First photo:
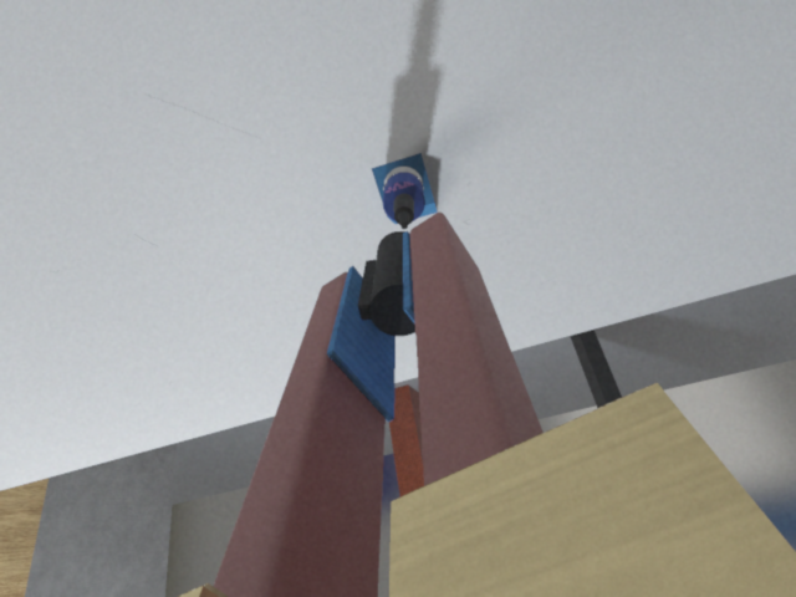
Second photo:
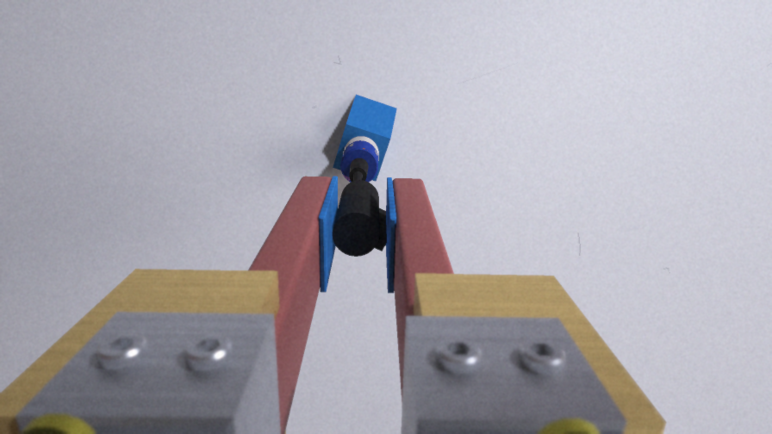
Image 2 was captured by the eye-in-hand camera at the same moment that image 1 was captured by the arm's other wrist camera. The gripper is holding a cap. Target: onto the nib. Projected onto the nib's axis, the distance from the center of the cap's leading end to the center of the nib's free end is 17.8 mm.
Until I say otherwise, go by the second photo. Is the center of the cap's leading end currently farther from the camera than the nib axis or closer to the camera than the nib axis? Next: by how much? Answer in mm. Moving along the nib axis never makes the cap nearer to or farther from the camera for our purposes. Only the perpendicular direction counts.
0.3 mm closer
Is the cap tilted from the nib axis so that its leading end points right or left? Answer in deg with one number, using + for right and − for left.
0
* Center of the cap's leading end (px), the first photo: [399, 252]
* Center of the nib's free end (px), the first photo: [404, 226]
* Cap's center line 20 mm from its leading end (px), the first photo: [399, 286]
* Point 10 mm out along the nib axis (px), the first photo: [404, 238]
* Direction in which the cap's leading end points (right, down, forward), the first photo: [0.01, -0.47, 0.88]
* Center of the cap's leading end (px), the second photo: [360, 198]
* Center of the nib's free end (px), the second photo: [356, 183]
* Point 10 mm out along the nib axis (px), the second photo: [355, 191]
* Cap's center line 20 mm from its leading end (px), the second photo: [357, 220]
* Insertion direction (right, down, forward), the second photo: [-0.02, -0.33, 0.94]
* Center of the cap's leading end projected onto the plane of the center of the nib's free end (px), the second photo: [361, 183]
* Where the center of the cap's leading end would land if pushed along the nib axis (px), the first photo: [399, 229]
